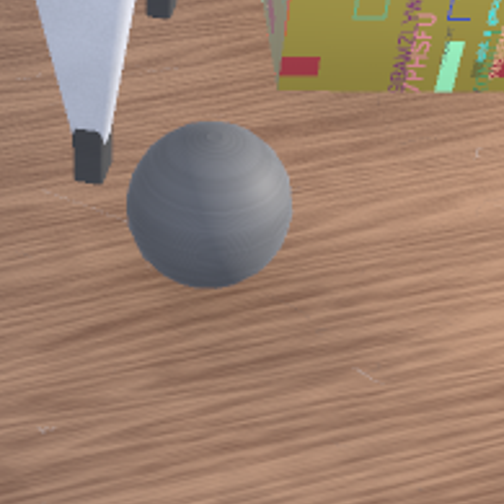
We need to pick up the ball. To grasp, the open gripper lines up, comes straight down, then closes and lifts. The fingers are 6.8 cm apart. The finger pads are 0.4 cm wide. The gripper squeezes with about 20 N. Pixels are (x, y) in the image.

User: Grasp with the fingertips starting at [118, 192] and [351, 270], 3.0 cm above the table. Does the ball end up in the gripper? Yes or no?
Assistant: No
